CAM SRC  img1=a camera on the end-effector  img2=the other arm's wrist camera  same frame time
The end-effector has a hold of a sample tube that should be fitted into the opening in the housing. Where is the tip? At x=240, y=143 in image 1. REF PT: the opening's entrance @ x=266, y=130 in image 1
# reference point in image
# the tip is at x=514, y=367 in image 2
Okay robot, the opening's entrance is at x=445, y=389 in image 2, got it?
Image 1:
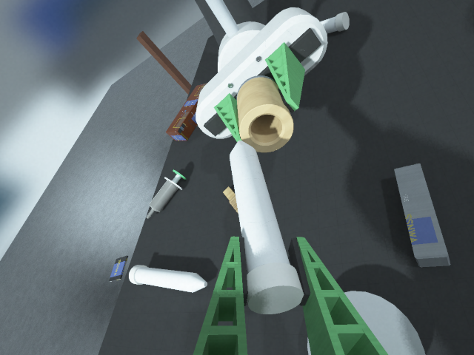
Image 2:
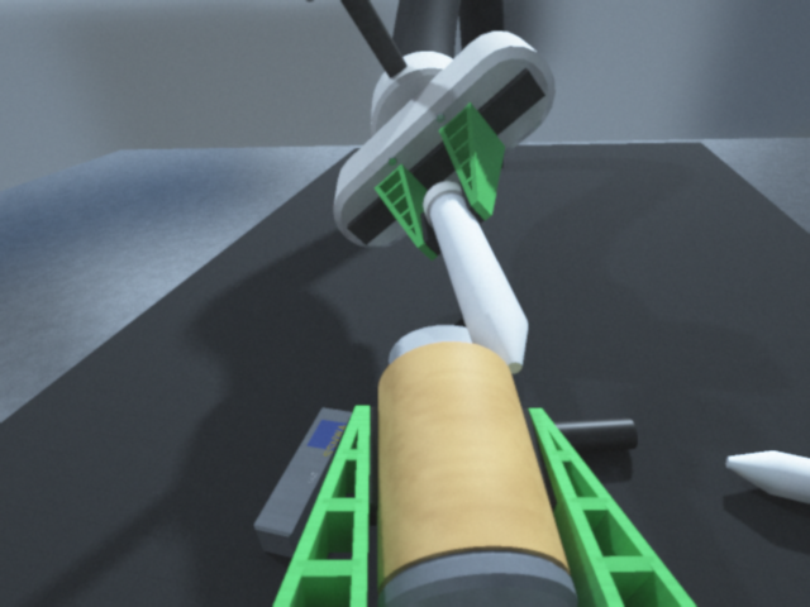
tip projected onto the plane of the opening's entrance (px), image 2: x=516, y=375
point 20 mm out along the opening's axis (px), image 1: x=270, y=145
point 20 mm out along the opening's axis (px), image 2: x=438, y=340
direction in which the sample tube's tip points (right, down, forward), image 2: [0.10, 0.58, -0.81]
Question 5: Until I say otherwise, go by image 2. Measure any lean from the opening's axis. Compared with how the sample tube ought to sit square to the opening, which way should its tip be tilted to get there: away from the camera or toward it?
Away from the camera
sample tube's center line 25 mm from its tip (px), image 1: x=245, y=164
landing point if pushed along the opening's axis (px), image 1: x=240, y=141
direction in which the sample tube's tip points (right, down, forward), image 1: [-0.11, -0.63, 0.77]
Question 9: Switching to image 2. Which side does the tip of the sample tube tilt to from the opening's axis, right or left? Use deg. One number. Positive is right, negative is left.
4
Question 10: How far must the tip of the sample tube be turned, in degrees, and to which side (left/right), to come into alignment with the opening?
4 degrees, left
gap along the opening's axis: 2.7 mm
